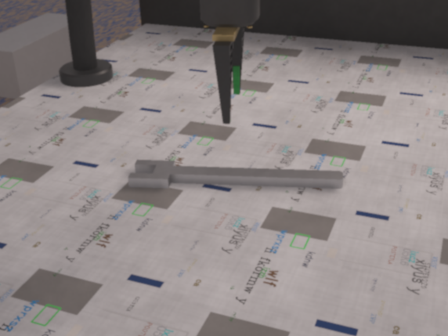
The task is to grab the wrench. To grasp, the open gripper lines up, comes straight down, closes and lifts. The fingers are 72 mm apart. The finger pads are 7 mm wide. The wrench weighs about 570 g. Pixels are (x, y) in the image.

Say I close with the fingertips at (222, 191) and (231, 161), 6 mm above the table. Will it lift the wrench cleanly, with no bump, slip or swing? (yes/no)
yes
